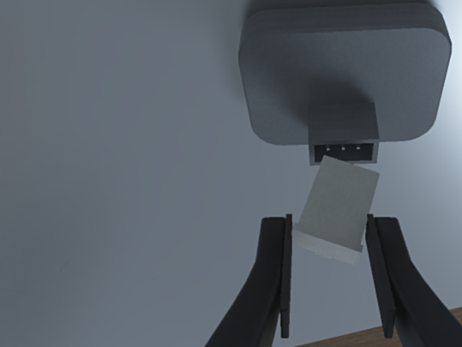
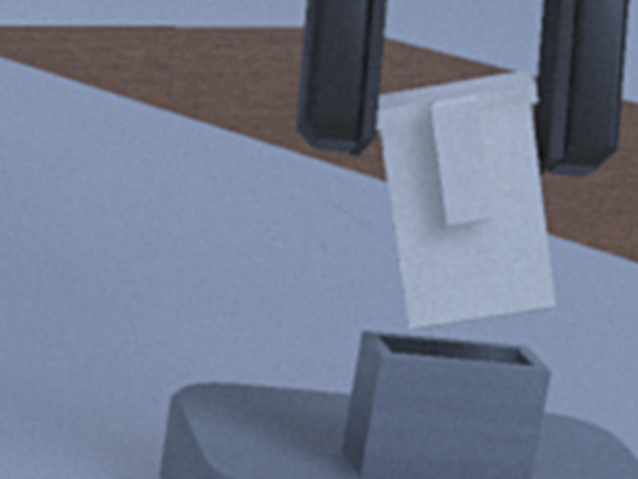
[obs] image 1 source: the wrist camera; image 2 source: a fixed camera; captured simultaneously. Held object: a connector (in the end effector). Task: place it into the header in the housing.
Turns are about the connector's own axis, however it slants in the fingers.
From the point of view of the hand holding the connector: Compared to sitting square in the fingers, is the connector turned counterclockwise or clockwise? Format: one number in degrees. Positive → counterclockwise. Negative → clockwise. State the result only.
-7
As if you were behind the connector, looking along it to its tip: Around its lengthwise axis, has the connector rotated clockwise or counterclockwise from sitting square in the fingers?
Clockwise
